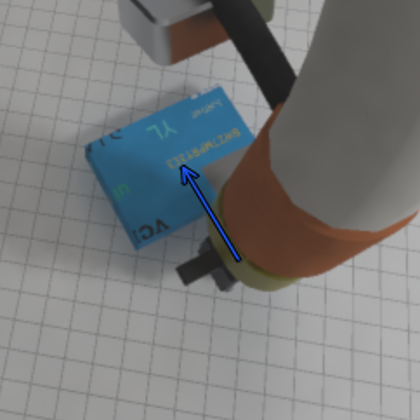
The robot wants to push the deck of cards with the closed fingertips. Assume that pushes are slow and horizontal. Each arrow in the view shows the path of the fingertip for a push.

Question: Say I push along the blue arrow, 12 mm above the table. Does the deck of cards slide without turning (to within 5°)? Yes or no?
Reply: Yes
